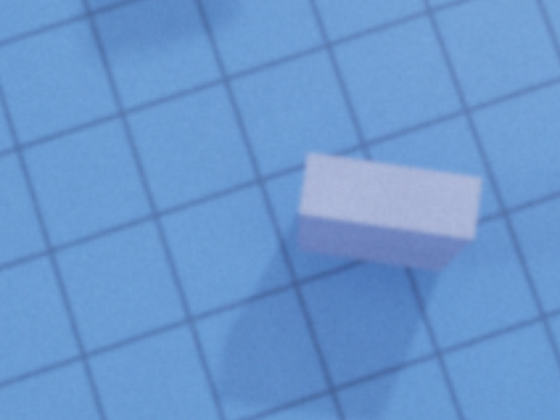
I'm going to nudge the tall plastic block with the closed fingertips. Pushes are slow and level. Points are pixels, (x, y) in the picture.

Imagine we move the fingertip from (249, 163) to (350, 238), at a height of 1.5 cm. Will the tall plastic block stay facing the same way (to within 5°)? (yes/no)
no
